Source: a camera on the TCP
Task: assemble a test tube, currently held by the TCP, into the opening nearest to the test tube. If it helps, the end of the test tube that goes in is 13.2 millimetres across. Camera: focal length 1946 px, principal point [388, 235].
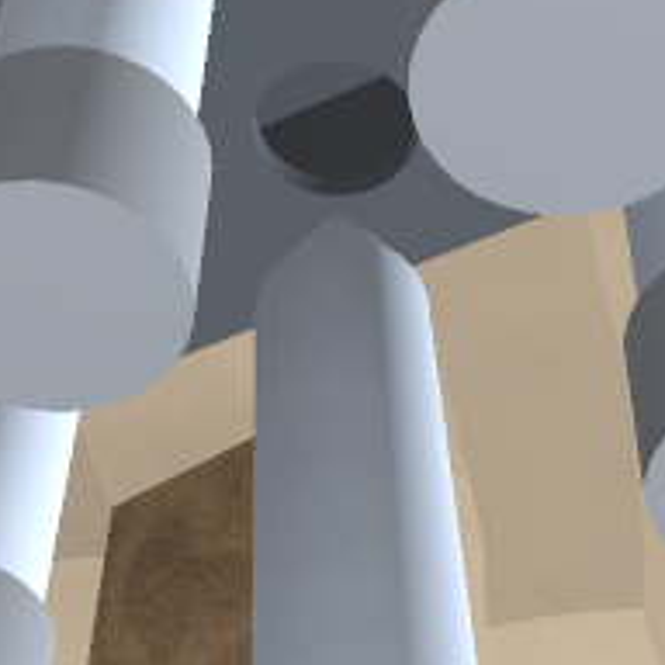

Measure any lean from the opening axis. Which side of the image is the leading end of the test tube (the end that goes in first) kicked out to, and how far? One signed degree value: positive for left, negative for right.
2.8°
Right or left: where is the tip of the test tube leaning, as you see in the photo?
left
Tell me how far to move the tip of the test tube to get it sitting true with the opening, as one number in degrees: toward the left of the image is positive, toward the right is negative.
-2.8°
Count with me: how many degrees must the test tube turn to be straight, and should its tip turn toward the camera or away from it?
8.1 degrees, toward the camera.
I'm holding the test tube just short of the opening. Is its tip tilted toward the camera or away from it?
Away from the camera.
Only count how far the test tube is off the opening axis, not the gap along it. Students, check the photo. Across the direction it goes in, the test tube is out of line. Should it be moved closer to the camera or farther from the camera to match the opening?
Closer
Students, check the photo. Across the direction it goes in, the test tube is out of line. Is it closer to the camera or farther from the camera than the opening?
Farther
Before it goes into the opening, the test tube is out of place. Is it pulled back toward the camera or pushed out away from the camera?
Pushed out
